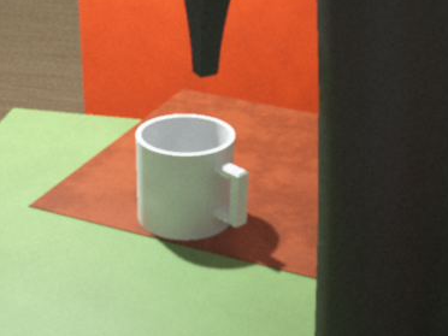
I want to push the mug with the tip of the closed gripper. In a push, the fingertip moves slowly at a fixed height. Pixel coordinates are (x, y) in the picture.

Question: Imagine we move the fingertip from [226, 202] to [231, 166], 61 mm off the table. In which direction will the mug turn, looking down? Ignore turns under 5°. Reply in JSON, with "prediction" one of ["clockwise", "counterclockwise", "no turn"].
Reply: {"prediction": "counterclockwise"}
